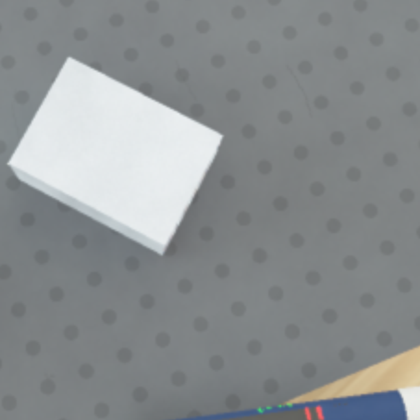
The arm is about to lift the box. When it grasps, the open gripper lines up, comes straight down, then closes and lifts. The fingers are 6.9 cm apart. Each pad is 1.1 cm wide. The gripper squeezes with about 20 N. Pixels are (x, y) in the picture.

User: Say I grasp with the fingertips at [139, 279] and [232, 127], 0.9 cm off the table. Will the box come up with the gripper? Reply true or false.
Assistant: true
